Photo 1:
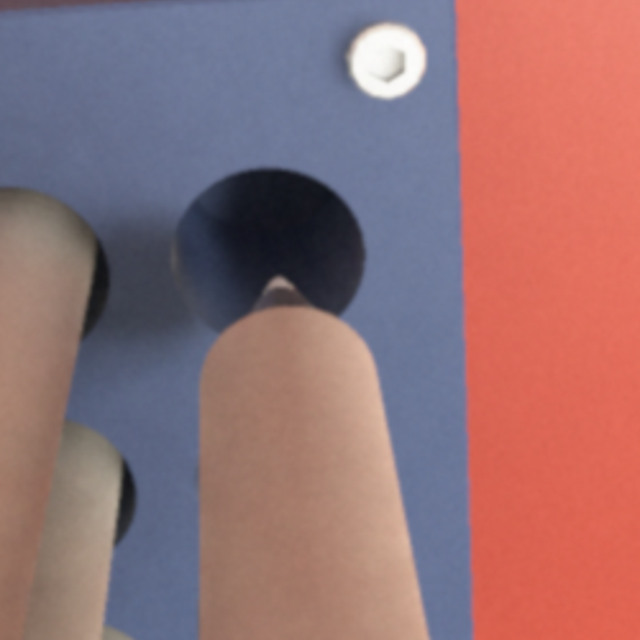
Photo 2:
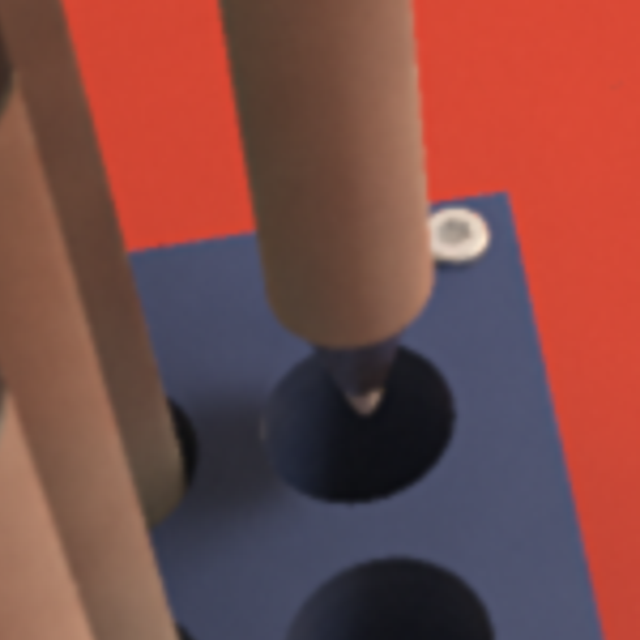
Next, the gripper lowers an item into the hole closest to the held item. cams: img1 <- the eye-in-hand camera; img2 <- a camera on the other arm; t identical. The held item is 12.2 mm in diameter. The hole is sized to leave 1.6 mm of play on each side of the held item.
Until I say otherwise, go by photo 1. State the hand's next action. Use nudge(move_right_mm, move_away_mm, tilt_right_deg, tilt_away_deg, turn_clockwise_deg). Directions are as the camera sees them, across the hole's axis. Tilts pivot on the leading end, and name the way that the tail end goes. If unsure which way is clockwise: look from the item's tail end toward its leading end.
nudge(-0.7, -1.0, -1, -1, 0)
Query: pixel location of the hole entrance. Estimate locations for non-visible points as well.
(268, 258)
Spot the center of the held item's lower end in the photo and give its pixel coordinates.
(278, 284)
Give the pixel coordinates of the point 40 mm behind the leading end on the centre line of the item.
(308, 593)
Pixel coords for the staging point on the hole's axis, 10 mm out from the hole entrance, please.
(270, 313)
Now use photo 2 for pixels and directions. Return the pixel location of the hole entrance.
(358, 419)
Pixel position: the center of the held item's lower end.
(365, 407)
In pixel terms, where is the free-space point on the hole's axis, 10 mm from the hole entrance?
(346, 342)
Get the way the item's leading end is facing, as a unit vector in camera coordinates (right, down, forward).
[0.00, 0.74, 0.67]
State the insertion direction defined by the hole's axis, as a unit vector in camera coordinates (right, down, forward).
[0.02, 0.75, 0.66]
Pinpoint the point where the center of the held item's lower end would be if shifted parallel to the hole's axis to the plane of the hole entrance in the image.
(368, 428)
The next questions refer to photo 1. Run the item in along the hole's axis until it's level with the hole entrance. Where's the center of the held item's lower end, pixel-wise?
(278, 270)
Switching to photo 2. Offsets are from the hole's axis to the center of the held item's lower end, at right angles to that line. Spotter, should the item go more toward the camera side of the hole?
No
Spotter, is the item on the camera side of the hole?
Yes
